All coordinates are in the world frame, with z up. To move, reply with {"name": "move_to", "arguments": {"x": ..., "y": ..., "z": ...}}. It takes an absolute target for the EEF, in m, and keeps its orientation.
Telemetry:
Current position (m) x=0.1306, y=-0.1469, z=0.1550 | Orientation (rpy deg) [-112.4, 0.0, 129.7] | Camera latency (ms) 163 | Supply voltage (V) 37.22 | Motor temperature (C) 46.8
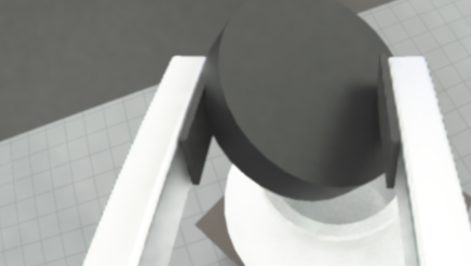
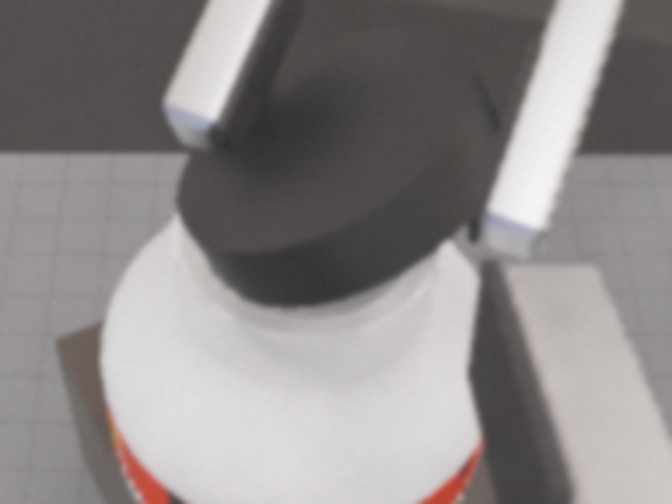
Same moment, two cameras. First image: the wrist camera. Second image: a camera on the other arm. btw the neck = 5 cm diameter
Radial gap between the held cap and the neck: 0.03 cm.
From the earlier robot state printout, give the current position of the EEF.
x=0.1306, y=-0.1469, z=0.1550

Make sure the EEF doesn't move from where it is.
{"name": "move_to", "arguments": {"x": 0.1306, "y": -0.1469, "z": 0.1550}}
